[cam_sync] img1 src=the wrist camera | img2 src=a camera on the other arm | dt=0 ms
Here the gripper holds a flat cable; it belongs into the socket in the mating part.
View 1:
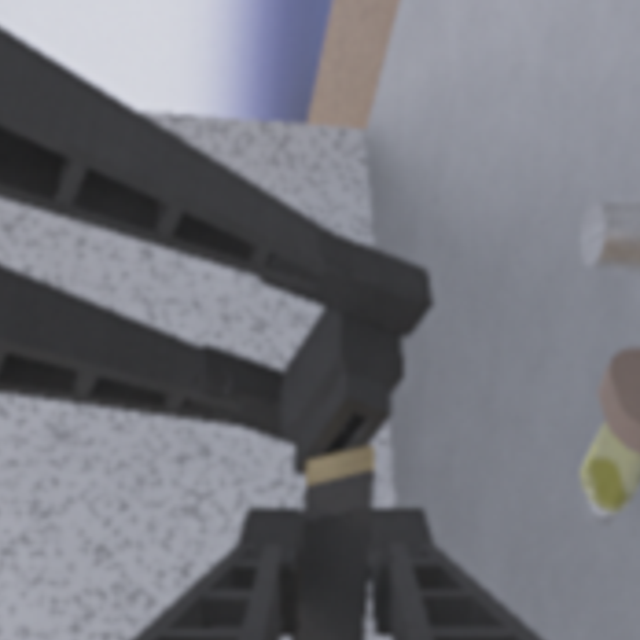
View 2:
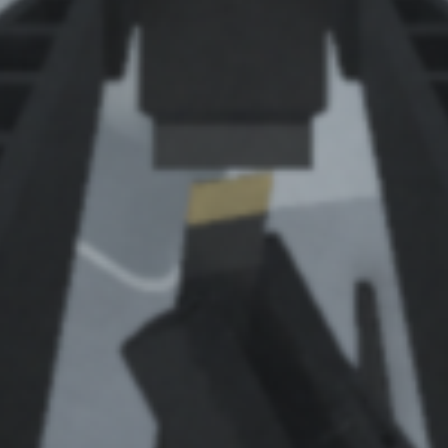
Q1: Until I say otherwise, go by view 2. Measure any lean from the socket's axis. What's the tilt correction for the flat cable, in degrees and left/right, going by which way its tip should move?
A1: 8.6° left
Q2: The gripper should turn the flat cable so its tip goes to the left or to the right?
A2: So the tip goes to the left.
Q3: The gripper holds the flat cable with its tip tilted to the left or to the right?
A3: The tip is tilted to the right.
